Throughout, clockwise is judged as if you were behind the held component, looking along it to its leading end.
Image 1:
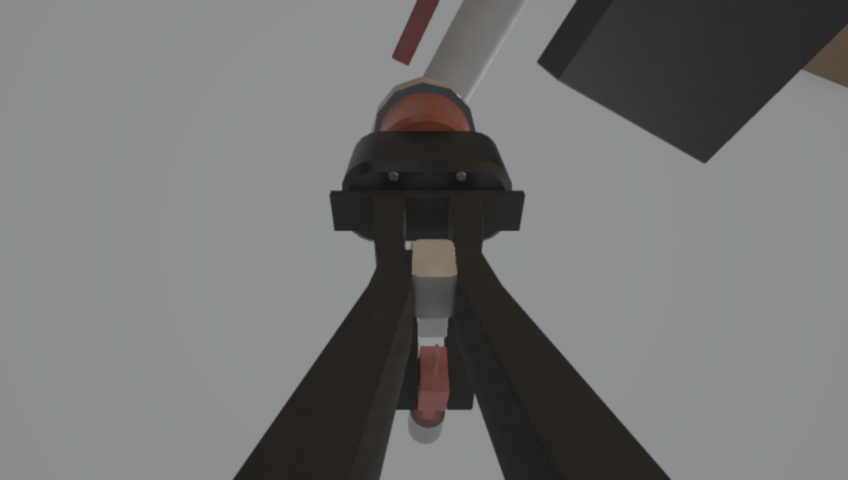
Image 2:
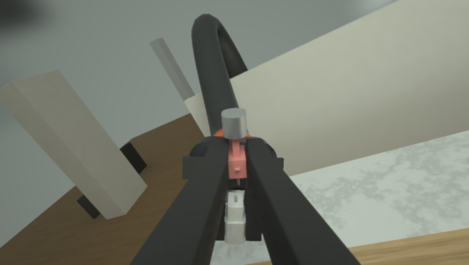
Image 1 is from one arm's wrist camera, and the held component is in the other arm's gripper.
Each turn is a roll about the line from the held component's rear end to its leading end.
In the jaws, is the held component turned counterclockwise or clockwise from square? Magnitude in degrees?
0°

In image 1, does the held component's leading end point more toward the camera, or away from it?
toward
